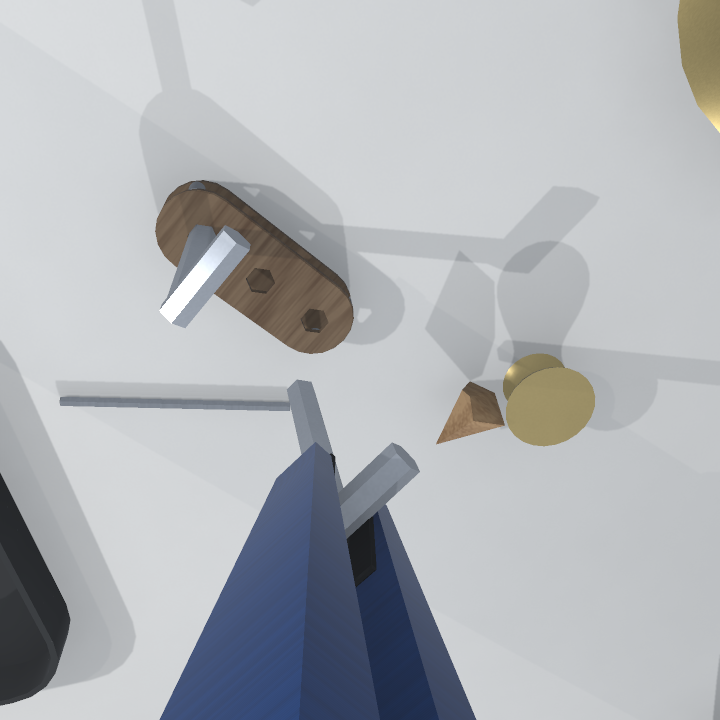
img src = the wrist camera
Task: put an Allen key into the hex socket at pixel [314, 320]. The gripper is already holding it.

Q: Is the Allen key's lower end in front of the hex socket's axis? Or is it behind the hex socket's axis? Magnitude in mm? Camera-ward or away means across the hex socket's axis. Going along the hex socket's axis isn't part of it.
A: 6.9 mm behind
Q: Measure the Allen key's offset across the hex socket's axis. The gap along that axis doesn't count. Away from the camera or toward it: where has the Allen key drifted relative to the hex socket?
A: Away from it
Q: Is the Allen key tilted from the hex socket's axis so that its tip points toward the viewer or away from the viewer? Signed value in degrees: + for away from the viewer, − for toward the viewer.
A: 1
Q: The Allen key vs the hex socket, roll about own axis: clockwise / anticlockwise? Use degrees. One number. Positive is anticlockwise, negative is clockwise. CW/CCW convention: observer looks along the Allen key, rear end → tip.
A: -5
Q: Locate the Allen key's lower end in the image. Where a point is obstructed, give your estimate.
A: (301, 391)
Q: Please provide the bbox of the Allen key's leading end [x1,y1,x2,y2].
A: [288, 380, 312, 401]
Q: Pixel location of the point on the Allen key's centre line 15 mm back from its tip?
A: (307, 417)
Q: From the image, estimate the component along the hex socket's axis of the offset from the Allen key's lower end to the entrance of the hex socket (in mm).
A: 33.3
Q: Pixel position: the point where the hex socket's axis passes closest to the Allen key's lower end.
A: (319, 368)
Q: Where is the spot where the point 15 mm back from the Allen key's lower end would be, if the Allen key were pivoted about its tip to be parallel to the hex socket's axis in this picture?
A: (302, 418)
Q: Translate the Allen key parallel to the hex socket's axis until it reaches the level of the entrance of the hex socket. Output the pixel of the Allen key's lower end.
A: (298, 341)
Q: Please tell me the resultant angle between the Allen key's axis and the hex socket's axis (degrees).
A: 6
